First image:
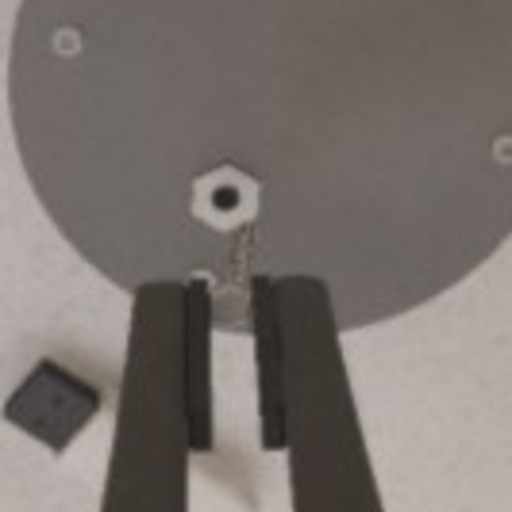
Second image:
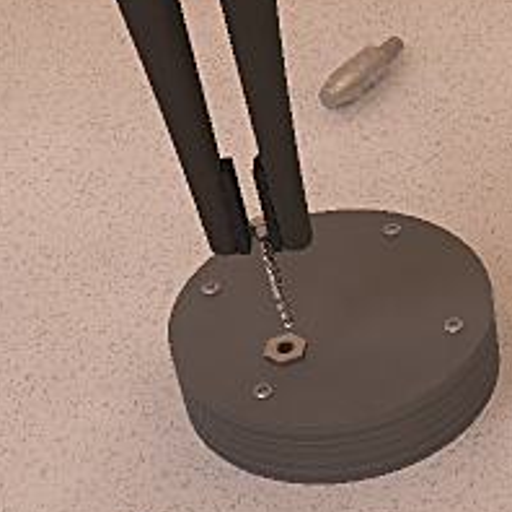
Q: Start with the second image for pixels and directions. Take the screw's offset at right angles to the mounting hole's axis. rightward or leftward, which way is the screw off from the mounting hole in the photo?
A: rightward
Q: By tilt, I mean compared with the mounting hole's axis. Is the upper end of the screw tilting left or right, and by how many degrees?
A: Left, 4 degrees
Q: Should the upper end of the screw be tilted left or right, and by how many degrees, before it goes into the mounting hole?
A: Right, 4 degrees
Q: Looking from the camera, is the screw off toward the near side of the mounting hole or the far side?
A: Near side
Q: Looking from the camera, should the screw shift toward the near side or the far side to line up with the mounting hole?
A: Far side
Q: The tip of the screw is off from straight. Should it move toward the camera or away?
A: away
